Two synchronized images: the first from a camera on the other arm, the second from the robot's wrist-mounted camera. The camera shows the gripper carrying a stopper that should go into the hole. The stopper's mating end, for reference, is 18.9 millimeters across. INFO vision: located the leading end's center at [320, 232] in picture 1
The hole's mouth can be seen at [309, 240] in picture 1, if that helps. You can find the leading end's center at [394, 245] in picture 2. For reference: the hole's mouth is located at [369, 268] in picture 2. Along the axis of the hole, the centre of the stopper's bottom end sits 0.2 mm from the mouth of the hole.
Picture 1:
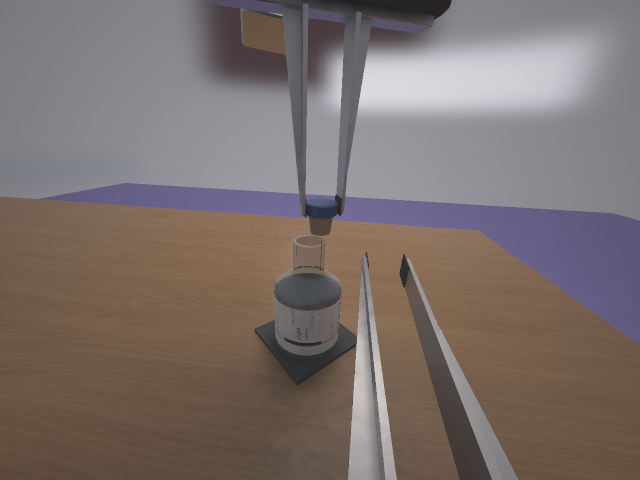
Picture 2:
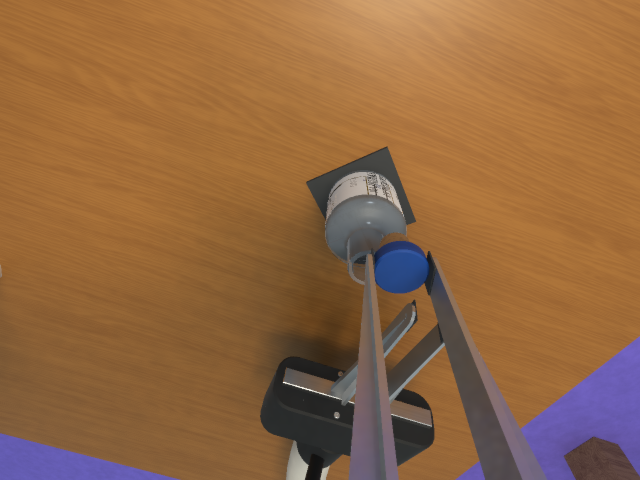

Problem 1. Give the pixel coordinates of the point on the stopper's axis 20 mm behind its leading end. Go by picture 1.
[321, 208]
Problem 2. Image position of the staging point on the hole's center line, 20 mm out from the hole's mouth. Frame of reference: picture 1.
[309, 214]
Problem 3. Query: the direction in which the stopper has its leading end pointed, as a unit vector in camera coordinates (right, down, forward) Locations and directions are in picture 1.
[-0.03, 0.92, 0.38]
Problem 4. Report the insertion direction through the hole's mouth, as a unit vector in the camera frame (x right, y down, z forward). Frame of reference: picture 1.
[-0.04, 0.93, 0.37]
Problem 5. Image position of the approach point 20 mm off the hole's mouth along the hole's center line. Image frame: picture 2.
[371, 291]
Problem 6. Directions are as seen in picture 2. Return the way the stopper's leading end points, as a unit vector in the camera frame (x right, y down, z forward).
[0.09, -0.51, 0.86]
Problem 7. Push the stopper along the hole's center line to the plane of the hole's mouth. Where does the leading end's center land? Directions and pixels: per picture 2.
[394, 245]
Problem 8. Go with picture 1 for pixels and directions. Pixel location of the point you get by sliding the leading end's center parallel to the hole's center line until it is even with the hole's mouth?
[320, 232]
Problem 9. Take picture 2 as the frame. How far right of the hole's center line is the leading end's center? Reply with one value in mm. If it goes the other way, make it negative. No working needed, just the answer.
+16
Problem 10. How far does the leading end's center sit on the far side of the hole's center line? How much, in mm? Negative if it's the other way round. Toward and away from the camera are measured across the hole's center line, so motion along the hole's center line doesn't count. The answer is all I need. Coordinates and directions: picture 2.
-13
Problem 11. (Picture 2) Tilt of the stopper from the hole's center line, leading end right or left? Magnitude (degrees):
right, 1°
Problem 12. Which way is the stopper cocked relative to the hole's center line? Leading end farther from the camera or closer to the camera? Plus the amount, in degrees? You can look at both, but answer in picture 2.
0°
